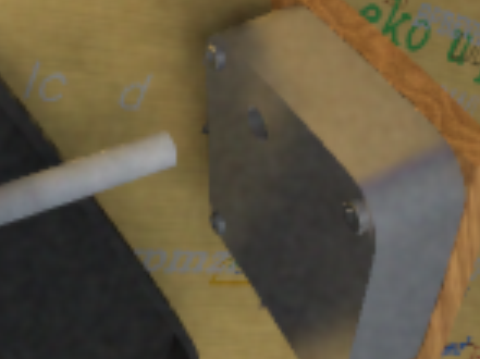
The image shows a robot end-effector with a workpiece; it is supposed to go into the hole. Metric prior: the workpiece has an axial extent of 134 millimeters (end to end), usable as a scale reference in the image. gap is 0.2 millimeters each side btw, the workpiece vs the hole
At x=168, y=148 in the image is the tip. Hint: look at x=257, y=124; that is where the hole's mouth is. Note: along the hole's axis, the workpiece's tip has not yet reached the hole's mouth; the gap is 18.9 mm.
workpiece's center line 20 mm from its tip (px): x=72, y=181
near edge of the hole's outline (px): x=264, y=121
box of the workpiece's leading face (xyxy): [160, 130, 177, 166]
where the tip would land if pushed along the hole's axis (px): x=252, y=114
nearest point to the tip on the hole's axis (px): x=173, y=158
